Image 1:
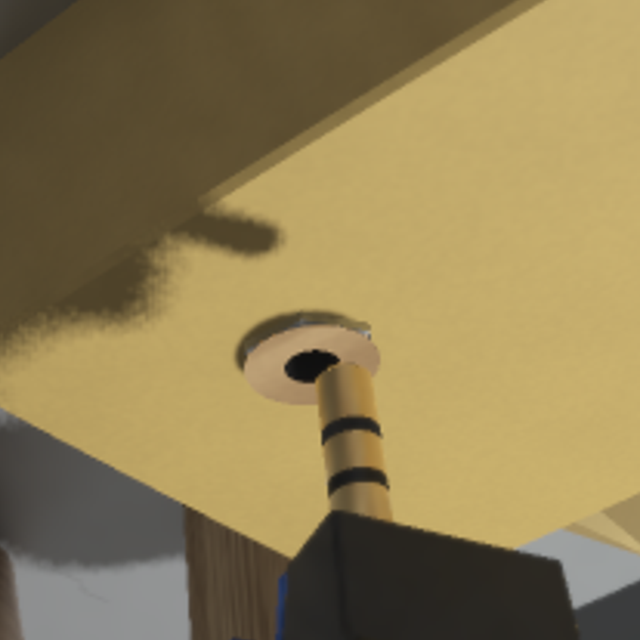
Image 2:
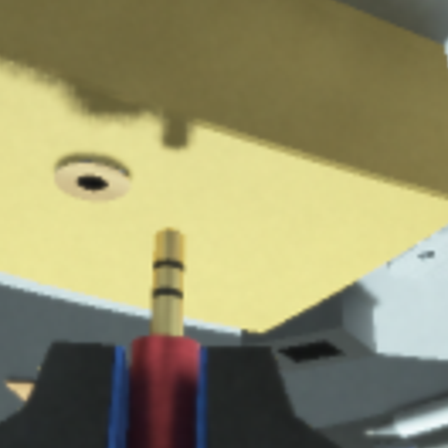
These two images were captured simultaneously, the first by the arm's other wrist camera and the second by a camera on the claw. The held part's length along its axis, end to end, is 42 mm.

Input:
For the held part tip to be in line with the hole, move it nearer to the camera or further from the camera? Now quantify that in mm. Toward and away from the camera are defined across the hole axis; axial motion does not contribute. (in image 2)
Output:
further, 4 mm
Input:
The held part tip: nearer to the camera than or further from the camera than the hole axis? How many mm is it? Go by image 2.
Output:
nearer, 4 mm
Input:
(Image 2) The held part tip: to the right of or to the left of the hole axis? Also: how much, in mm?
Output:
right, 10 mm
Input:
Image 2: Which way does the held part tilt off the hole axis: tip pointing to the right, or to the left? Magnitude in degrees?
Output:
0.0 deg
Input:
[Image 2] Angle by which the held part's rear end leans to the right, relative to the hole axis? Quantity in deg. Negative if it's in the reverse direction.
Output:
0.0
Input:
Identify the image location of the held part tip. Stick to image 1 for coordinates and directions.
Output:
[342, 374]
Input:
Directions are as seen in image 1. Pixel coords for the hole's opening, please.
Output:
[312, 366]
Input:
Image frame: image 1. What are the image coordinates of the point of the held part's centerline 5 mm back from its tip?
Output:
[352, 443]
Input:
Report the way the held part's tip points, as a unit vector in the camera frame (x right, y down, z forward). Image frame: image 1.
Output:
[-0.09, -0.77, 0.63]
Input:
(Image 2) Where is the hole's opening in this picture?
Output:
[92, 182]
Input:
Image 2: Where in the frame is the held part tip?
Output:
[169, 232]
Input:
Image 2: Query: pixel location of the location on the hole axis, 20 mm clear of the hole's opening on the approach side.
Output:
[77, 332]
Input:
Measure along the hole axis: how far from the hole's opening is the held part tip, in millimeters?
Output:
8 mm
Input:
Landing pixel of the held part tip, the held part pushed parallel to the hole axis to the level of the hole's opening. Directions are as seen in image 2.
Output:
[172, 173]
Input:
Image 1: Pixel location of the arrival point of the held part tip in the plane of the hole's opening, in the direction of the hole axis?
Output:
[329, 271]
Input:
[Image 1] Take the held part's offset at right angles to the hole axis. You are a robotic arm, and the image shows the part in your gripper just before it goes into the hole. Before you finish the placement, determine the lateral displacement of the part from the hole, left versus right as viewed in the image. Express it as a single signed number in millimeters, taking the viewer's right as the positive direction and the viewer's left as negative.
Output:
+2 mm
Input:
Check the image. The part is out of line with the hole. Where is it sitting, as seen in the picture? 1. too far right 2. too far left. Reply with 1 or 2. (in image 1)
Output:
1
